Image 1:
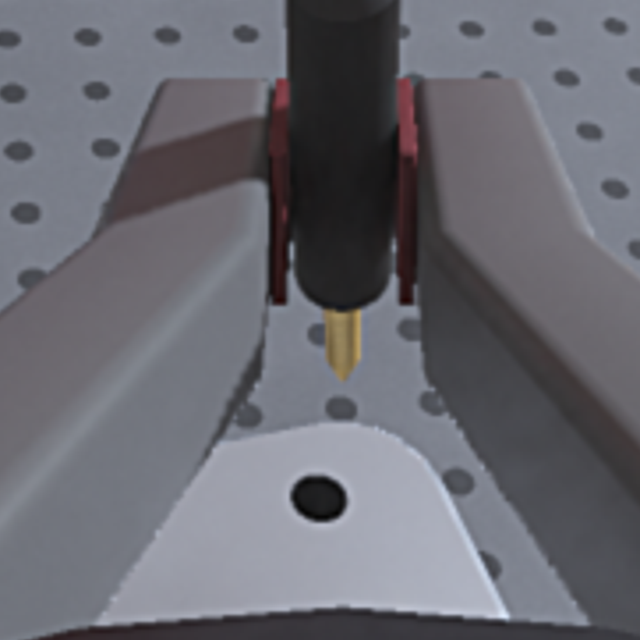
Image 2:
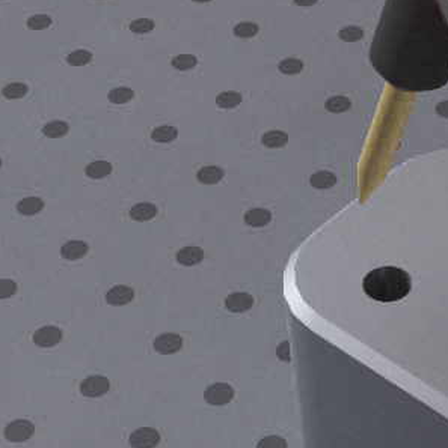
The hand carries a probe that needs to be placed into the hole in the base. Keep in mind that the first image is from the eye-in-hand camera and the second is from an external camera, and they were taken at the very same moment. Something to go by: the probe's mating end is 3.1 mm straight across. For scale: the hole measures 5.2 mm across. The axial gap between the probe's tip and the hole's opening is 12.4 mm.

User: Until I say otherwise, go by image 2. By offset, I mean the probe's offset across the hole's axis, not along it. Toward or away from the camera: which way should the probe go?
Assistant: Away from the camera
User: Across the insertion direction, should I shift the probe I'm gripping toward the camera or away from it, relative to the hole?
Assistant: I should shift it away from the camera.
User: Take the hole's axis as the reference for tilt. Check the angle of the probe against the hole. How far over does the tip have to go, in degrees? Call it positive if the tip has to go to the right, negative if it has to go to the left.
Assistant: +17°
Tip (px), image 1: (342, 380)
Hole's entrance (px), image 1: (319, 498)
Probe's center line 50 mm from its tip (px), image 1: (342, 31)
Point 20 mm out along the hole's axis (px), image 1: (351, 337)
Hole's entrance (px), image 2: (387, 283)
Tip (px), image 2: (360, 202)
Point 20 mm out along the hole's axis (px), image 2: (380, 140)
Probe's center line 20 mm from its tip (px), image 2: (414, 50)
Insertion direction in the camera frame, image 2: [0.05, 0.65, 0.75]
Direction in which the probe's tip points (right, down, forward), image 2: [-0.24, 0.63, 0.74]
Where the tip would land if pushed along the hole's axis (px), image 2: (366, 289)
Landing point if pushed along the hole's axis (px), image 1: (323, 477)
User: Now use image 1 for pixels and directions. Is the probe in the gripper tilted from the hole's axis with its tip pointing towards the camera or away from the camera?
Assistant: Away
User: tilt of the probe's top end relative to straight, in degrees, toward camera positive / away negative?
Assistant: +16°
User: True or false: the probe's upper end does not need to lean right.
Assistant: false
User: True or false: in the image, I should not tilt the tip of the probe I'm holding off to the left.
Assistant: False
